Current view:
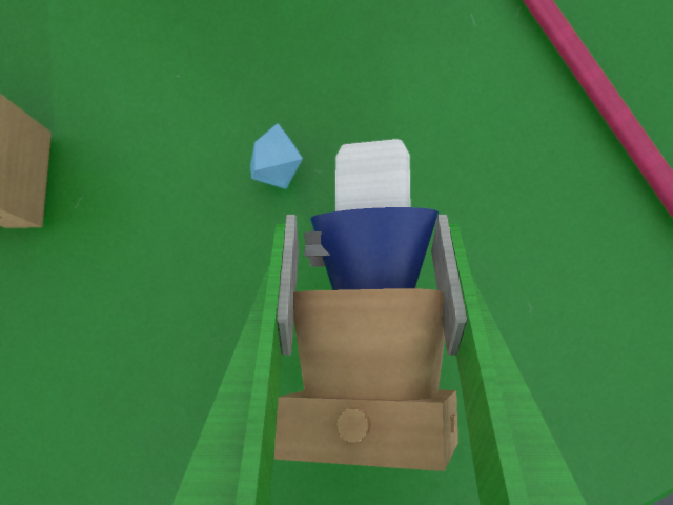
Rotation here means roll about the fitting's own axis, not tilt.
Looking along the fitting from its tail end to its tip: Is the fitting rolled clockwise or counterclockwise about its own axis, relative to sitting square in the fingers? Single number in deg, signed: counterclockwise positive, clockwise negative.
16.6
